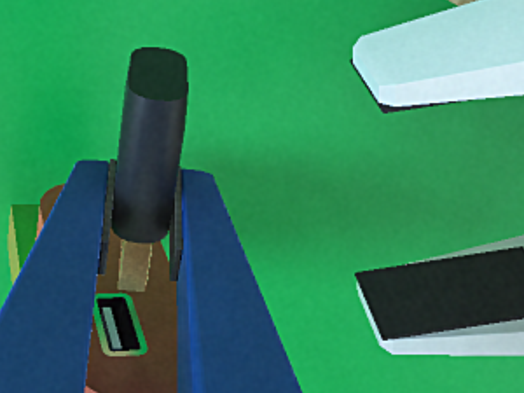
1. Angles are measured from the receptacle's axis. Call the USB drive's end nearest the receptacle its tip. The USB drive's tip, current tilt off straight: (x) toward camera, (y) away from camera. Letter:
y
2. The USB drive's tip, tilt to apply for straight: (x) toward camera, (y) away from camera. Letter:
x
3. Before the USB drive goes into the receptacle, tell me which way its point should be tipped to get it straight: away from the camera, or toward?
Toward
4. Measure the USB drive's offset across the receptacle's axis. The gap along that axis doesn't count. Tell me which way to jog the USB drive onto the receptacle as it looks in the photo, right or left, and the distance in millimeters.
Left, 0.8 millimeters
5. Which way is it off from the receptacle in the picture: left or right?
Right
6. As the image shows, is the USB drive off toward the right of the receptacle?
Yes
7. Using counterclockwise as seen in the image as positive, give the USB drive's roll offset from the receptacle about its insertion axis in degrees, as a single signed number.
-14
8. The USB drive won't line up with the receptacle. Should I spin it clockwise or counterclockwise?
Spin it 14° counterclockwise.
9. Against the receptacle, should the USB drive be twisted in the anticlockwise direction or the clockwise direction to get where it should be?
anticlockwise
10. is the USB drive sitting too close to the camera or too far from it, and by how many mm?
too far from the camera, 6.8 mm
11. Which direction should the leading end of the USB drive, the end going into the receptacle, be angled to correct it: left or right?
left
